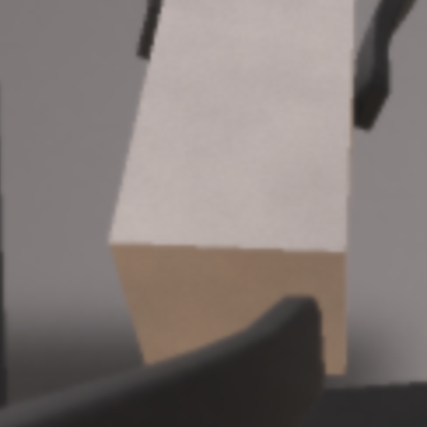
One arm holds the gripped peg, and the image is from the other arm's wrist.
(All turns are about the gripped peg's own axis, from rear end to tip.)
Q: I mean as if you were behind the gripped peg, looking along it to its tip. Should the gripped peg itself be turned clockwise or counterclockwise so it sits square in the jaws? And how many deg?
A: counterclockwise, 19°

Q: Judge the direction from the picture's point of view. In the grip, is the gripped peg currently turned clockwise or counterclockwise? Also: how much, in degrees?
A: counterclockwise, 19°

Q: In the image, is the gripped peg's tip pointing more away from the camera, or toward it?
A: toward

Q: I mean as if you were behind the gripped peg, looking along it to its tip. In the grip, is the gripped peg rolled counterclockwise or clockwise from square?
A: clockwise
